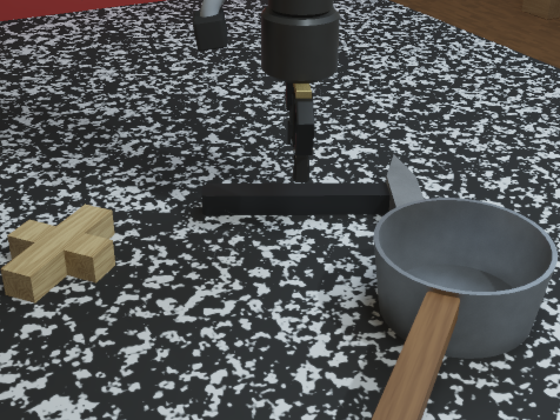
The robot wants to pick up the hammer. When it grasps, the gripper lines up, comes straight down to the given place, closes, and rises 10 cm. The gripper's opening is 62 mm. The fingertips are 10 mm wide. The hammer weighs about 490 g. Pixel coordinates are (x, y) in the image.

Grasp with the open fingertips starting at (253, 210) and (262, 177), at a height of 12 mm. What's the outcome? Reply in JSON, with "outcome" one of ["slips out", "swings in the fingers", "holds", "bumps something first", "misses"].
{"outcome": "swings in the fingers"}
